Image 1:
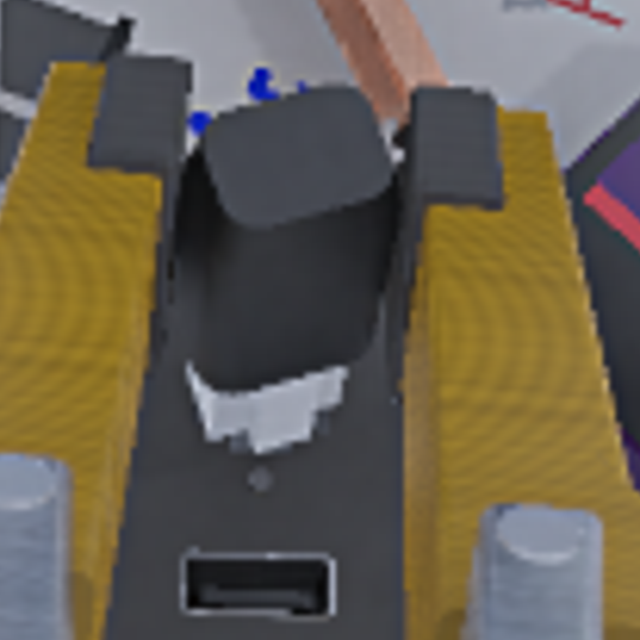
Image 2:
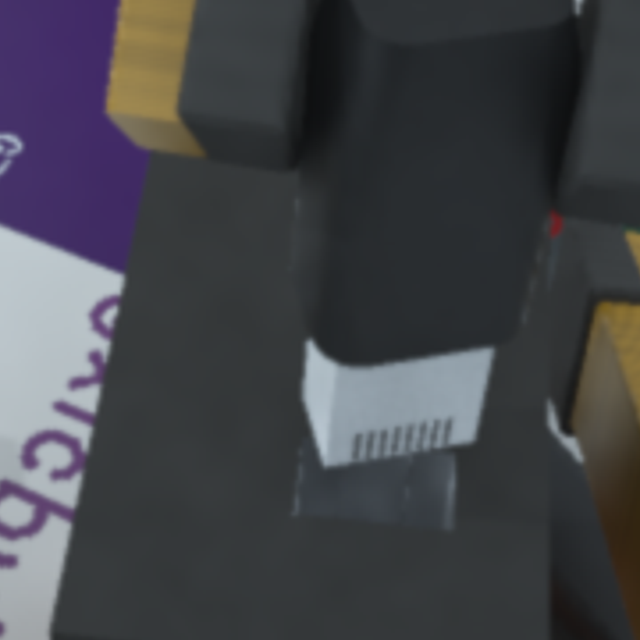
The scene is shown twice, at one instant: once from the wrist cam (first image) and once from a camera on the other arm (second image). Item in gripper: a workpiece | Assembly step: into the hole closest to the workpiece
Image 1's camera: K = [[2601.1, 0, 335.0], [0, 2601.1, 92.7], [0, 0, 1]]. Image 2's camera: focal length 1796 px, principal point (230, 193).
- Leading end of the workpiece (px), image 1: (262, 388)
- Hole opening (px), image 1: (262, 390)
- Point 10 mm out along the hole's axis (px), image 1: (270, 347)
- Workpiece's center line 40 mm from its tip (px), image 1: (293, 181)
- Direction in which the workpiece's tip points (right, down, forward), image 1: [-0.08, 0.48, 0.87]
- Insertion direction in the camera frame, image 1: [-0.10, 0.47, 0.88]
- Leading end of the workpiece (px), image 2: (387, 420)
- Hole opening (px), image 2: (376, 483)
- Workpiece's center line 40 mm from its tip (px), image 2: (447, 34)
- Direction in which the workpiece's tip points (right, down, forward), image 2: [-0.02, 0.67, 0.74]
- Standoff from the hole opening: 6 mm
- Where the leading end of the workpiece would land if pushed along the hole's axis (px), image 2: (382, 461)
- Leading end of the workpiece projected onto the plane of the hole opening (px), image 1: (258, 412)
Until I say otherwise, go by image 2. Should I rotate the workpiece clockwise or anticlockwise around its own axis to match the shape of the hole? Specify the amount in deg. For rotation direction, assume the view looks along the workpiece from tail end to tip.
Clockwise, 19.4°
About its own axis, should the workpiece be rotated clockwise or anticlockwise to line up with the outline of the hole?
Clockwise
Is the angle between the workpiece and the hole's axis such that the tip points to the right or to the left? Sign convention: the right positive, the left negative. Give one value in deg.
-0.8
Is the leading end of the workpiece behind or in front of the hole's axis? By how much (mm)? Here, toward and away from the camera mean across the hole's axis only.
Behind, 2 mm
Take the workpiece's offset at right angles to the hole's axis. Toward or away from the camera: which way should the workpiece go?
Toward the camera
